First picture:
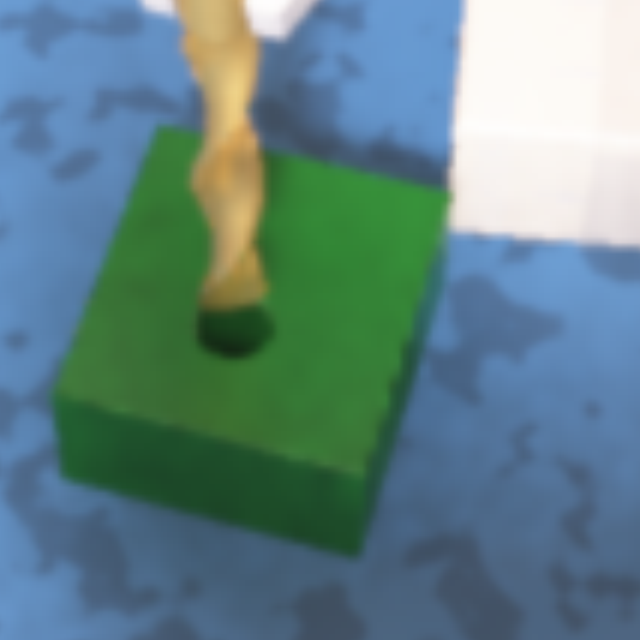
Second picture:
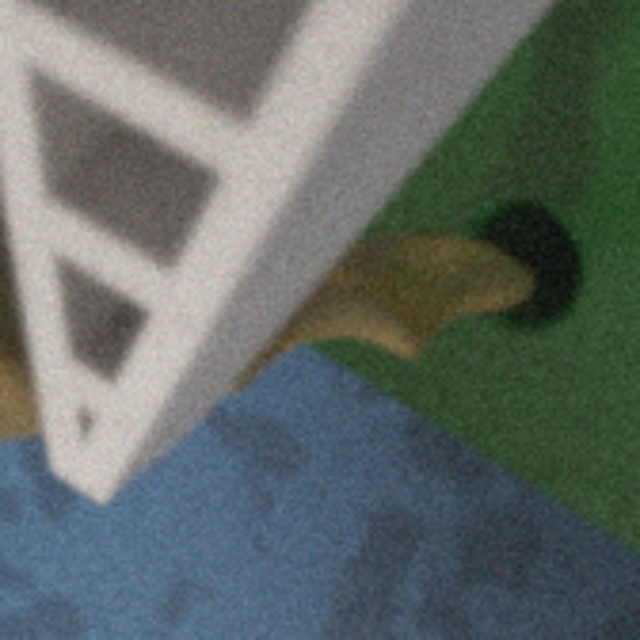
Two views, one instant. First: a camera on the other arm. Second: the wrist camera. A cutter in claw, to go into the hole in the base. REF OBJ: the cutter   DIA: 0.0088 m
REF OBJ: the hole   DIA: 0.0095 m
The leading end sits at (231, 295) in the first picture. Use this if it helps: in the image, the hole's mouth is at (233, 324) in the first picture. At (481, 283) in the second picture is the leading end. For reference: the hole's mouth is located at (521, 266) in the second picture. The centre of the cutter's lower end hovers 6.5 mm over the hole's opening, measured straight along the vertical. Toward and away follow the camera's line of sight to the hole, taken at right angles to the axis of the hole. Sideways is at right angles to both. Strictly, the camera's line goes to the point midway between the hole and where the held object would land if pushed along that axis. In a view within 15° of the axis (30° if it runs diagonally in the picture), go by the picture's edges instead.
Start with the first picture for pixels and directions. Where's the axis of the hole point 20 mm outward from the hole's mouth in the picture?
(232, 234)
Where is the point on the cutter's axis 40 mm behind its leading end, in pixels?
(221, 61)
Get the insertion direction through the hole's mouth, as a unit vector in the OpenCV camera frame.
[0.06, 0.58, 0.81]
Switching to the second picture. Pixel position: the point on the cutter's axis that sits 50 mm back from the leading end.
(60, 347)
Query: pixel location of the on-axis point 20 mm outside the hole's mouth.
(394, 326)
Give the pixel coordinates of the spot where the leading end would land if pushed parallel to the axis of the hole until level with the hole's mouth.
(519, 264)
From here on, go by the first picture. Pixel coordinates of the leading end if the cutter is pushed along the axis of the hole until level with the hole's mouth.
(232, 323)
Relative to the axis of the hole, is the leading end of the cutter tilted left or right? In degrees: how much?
Right, 1°
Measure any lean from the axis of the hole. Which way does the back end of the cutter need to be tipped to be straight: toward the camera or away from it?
The back end needs to be tipped toward the camera.
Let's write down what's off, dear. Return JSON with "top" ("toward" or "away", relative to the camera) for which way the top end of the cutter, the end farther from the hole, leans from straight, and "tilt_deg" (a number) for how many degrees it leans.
{"top": "away", "tilt_deg": 8}
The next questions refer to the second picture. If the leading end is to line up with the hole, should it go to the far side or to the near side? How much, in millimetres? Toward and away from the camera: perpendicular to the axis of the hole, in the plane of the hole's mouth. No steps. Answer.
0 mm
